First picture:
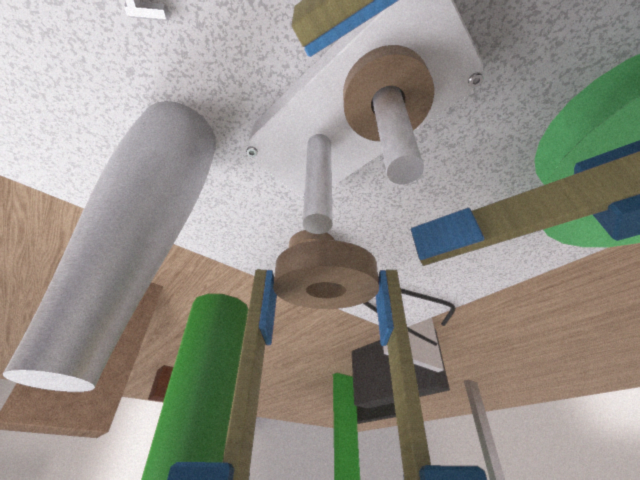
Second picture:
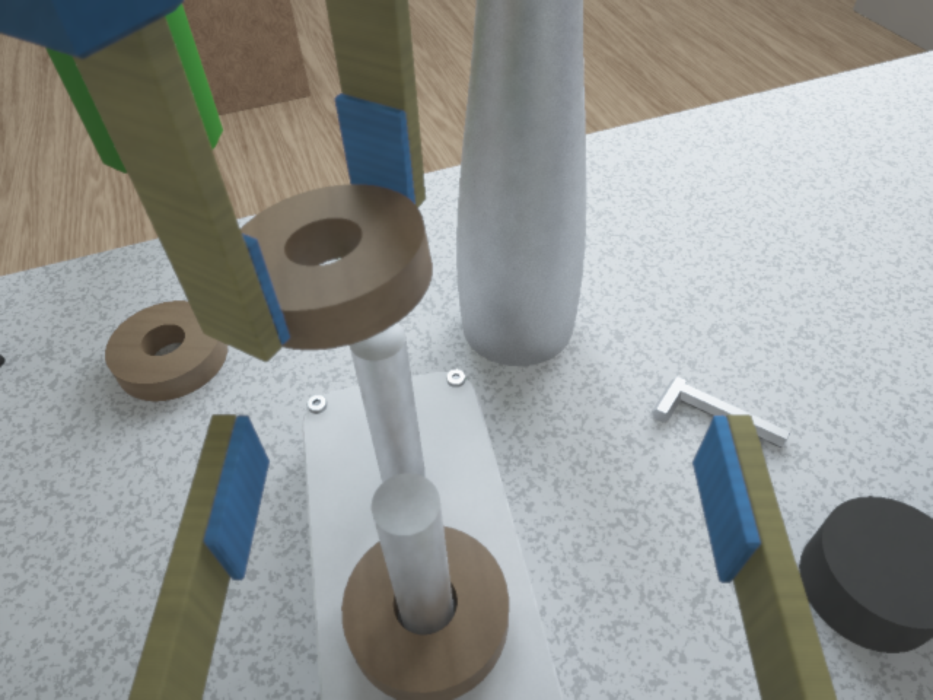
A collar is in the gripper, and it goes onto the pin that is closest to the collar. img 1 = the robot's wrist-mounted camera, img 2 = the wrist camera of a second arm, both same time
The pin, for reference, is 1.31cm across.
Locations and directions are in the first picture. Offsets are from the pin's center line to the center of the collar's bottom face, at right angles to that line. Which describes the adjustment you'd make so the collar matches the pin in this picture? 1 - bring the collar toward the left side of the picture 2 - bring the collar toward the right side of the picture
1

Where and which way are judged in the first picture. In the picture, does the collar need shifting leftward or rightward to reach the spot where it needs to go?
It needs shifting leftward.

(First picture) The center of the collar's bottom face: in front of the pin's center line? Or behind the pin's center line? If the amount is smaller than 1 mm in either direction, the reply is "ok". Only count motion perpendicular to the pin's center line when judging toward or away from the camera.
behind

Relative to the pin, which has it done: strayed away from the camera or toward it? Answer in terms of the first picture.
away

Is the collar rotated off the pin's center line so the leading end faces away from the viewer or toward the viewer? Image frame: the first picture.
toward
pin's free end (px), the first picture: (317, 224)
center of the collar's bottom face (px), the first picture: (326, 266)
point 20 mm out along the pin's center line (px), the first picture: (316, 262)
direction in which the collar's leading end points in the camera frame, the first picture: [0.02, -0.84, 0.54]
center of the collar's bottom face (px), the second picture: (337, 281)
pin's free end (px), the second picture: (377, 339)
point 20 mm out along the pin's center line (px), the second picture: (364, 274)
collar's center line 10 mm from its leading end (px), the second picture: (323, 242)
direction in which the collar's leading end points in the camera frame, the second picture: [0.13, 0.70, 0.70]
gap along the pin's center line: 18.9 mm
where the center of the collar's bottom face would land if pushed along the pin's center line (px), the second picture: (351, 342)
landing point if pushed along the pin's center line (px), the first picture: (326, 231)
